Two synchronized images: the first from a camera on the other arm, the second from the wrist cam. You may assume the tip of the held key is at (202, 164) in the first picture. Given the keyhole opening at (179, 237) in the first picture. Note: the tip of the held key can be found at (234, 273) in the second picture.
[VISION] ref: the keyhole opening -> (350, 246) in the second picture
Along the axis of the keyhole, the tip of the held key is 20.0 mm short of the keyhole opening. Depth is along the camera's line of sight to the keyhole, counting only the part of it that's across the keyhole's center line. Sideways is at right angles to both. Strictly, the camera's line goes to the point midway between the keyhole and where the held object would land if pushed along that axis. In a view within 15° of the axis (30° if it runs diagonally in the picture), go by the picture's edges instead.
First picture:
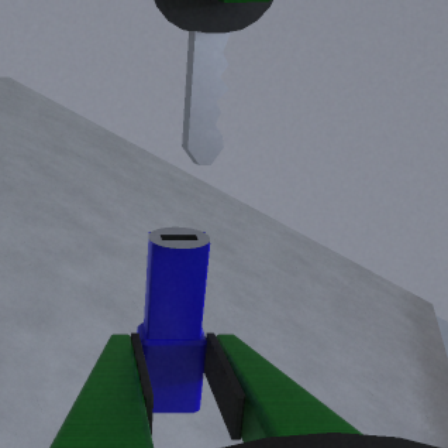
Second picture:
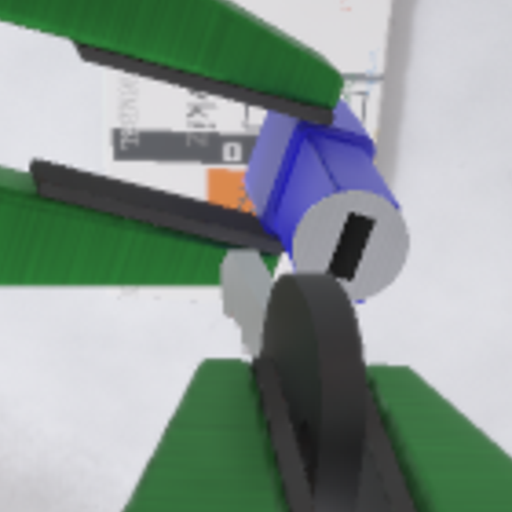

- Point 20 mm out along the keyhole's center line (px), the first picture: (186, 143)
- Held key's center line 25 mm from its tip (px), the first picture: (213, 11)
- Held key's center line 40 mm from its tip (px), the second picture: (327, 444)
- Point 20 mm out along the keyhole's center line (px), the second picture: (384, 309)
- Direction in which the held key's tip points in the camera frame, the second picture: [-0.09, -0.42, 0.90]
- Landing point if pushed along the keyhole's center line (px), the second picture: (213, 213)
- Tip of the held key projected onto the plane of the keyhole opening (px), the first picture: (193, 266)

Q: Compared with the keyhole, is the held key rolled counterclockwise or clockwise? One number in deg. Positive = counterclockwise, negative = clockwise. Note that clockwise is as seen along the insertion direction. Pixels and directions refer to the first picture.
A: 14.7

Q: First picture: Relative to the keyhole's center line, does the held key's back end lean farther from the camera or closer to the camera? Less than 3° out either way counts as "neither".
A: Farther

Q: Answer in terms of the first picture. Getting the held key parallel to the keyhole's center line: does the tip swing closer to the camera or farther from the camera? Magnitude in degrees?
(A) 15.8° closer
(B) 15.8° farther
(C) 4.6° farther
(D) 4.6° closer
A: C

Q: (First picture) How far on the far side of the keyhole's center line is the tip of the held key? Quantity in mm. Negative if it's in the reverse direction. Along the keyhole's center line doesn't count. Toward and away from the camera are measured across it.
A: -15.8

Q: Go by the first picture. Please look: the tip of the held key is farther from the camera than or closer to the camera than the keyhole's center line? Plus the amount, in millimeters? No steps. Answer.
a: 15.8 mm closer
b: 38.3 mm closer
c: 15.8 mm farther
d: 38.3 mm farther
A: a
